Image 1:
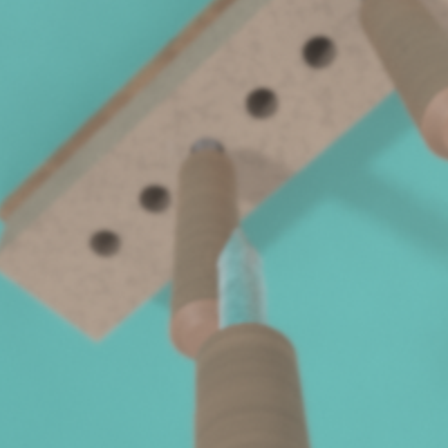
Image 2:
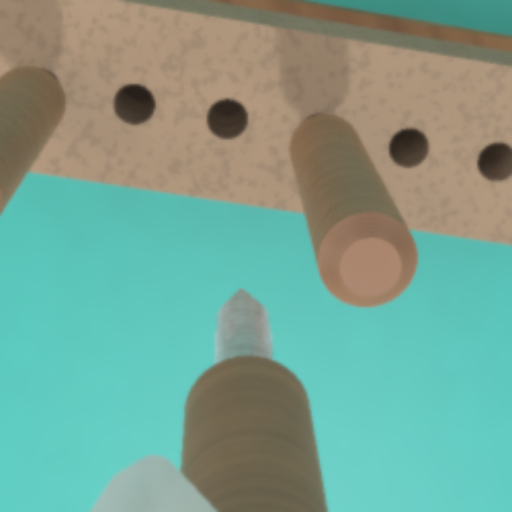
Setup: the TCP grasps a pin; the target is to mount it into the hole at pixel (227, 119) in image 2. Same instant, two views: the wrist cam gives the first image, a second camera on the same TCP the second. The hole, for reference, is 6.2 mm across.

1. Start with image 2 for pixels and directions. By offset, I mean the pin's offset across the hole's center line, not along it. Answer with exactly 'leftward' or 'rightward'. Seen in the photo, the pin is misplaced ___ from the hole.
rightward
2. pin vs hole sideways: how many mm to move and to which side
0.9 mm, left
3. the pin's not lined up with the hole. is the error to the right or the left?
to the right
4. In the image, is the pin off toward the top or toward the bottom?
Bottom
